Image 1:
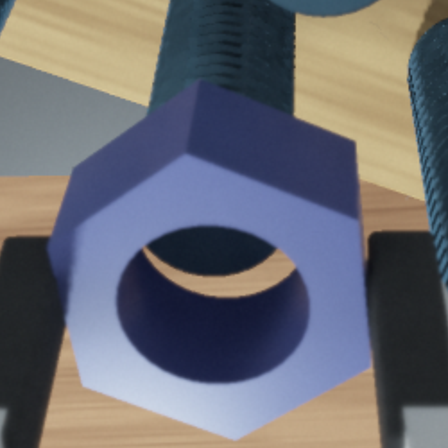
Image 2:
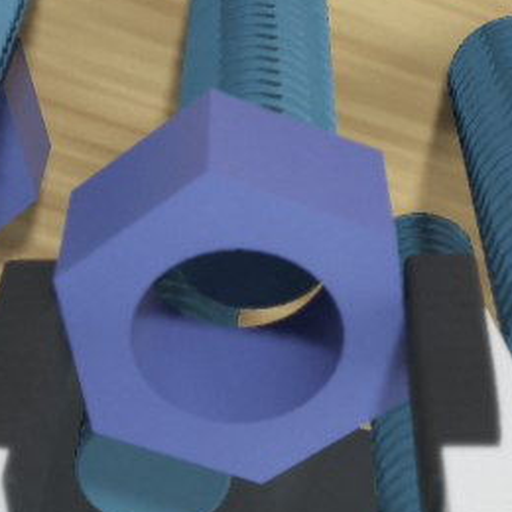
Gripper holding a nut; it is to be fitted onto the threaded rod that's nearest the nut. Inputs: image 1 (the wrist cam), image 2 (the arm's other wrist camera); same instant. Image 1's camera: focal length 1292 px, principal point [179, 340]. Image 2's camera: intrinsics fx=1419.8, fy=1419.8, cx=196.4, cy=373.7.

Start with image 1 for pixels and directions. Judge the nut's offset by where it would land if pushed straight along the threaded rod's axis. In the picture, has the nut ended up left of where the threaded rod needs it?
No

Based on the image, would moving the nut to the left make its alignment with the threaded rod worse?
No
